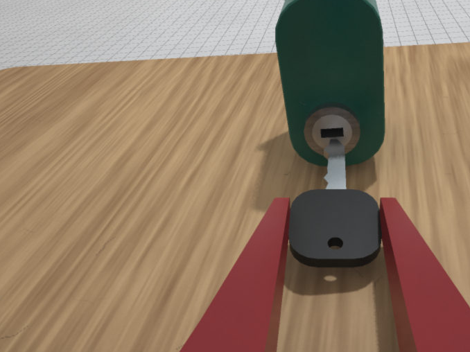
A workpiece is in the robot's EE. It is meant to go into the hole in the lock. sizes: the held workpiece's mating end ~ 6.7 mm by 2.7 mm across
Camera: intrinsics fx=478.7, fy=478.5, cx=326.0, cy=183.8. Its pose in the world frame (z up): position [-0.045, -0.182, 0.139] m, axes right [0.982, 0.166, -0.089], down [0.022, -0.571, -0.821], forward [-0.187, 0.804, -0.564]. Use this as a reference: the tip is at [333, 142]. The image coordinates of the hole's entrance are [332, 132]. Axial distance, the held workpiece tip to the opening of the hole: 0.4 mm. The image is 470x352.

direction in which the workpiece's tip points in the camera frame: [0.00, -0.71, 0.71]

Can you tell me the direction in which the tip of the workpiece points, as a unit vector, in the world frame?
[-0.15, 0.97, 0.18]

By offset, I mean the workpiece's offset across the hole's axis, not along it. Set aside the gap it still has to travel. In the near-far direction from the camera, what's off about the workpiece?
It's too far from the camera.

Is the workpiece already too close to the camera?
No

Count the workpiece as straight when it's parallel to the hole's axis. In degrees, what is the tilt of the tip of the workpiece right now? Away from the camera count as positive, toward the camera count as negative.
-10°

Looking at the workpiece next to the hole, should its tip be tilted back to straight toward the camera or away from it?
Its tip should be tilted back away from the camera.
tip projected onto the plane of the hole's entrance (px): [333, 141]

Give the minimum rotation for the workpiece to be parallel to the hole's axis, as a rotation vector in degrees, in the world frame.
[-10, -2, 0]

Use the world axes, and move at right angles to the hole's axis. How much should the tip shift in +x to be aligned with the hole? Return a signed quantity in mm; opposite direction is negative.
0
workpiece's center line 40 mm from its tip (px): [335, 240]
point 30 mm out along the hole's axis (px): [330, 186]

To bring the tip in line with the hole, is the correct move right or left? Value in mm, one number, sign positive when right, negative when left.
-1

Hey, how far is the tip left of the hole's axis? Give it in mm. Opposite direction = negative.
-1

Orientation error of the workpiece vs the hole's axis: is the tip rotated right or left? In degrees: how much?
left, 1°
